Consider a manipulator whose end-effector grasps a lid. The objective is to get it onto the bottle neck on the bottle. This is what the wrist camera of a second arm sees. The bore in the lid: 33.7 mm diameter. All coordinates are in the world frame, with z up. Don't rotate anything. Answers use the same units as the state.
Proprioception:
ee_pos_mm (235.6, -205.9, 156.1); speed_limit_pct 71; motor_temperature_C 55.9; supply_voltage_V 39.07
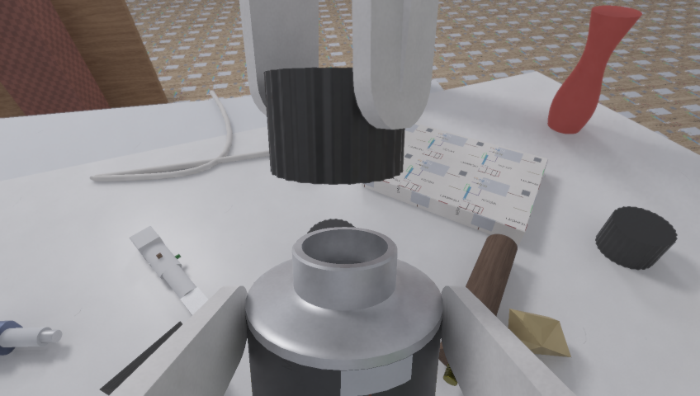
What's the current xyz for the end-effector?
(235.6, -205.9, 156.1)
